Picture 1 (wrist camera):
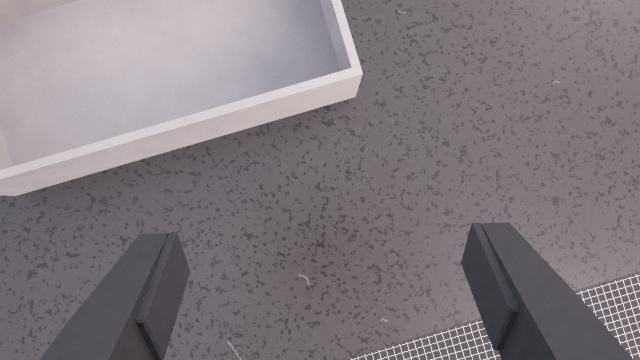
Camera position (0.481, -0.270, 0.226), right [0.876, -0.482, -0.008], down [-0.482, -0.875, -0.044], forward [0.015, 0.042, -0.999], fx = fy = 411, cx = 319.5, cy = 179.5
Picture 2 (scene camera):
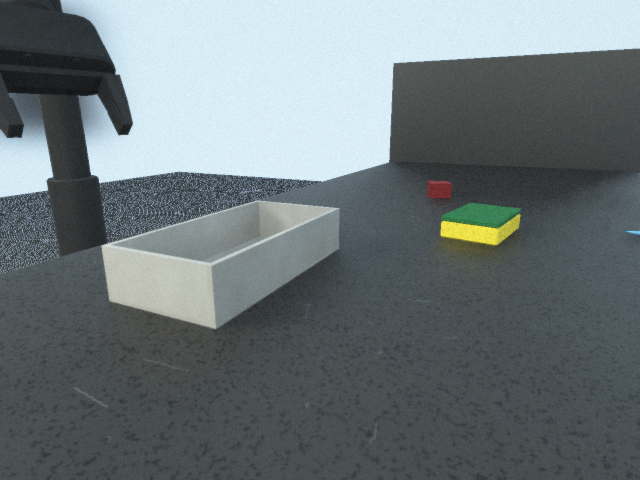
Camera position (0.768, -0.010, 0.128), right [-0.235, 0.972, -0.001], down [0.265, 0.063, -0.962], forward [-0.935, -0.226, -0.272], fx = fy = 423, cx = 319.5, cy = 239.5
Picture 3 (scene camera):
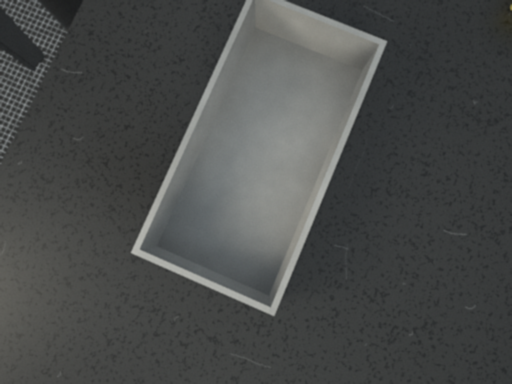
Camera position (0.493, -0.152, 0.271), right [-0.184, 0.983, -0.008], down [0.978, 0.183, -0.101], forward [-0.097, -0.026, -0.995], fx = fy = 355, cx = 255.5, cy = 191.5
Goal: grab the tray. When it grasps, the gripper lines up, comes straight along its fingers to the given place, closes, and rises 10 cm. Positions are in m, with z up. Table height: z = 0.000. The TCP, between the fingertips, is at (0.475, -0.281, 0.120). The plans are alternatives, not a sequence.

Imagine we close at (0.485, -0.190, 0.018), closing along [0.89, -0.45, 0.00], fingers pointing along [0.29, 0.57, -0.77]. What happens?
A finger hits the tray on the way in.

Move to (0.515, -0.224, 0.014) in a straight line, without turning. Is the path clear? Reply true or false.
false

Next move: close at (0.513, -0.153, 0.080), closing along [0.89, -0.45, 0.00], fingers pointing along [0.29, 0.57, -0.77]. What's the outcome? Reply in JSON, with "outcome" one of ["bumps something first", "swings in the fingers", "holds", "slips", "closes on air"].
{"outcome": "closes on air"}
